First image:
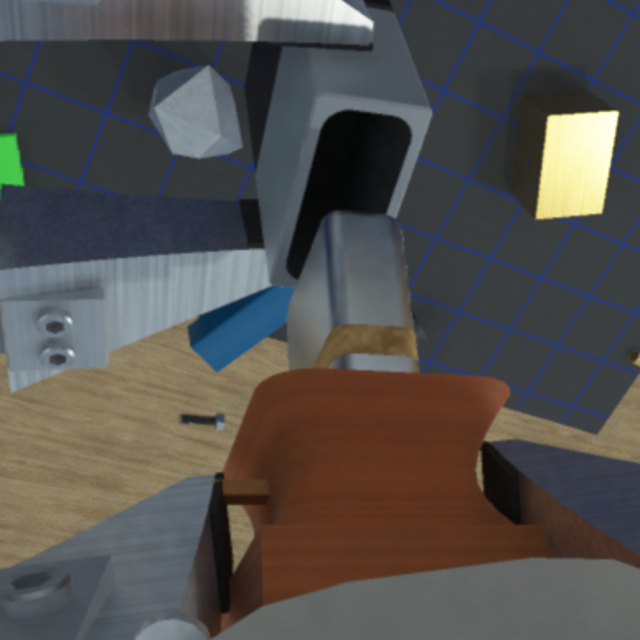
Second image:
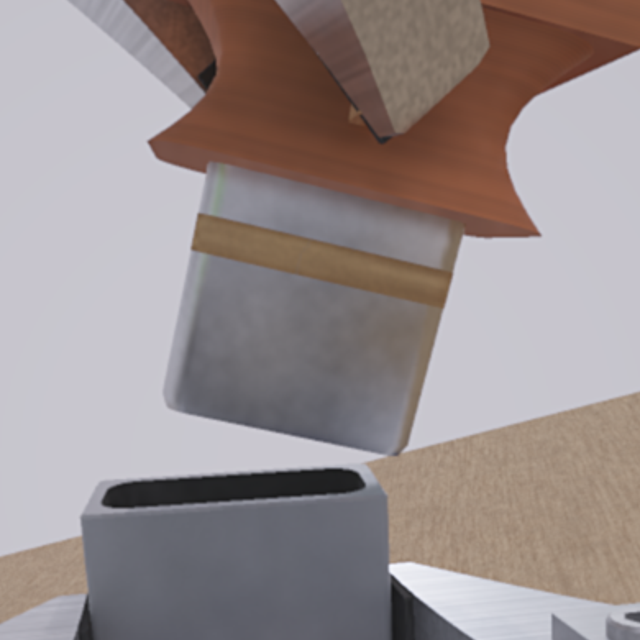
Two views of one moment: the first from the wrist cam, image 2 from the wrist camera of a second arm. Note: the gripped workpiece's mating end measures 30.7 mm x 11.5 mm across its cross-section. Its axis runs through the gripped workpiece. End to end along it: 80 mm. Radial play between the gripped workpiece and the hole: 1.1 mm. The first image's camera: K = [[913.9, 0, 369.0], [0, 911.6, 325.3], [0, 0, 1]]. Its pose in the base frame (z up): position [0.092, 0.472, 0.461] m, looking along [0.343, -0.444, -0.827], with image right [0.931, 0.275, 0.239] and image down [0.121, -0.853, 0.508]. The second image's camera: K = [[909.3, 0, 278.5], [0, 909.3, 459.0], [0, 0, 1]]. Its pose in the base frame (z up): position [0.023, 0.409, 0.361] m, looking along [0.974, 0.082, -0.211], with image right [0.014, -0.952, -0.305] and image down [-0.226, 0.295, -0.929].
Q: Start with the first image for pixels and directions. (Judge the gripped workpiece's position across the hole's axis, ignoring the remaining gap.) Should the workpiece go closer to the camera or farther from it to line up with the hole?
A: Closer

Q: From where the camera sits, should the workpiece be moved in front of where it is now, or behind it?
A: in front

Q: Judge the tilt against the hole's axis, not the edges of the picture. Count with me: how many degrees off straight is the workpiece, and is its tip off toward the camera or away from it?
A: 14.6 degrees, toward the camera.

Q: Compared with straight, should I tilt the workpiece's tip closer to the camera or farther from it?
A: Farther from the camera.

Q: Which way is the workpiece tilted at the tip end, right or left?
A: Right

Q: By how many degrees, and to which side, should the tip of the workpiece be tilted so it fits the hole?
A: 6.4° to the left

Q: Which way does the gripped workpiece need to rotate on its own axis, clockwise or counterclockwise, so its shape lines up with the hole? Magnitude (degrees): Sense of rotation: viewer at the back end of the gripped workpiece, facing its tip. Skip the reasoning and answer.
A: clockwise, 1.1°

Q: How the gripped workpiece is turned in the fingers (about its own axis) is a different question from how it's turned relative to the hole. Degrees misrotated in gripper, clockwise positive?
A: +13.4°

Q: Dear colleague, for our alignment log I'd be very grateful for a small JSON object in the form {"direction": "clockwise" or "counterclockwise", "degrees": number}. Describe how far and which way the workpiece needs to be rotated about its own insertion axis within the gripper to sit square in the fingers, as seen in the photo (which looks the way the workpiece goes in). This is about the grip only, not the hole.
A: {"direction": "counterclockwise", "degrees": 13.4}
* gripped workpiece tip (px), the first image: [339, 268]
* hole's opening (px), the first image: [345, 204]
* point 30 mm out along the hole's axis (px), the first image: [378, 345]
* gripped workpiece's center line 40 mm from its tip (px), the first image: [359, 525]
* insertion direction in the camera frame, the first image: [-0.16, -0.71, 0.69]
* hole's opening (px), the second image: [234, 487]
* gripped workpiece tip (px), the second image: [282, 426]
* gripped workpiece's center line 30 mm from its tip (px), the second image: [338, 181]
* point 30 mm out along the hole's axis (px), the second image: [217, 243]
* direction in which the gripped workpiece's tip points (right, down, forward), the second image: [-0.22, 0.95, 0.21]
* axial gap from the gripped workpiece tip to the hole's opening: 7.5 mm
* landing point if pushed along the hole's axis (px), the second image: [285, 484]
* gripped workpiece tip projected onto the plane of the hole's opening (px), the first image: [332, 236]

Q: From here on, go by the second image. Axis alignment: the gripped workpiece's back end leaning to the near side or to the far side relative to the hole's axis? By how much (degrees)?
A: far side, 0.2°
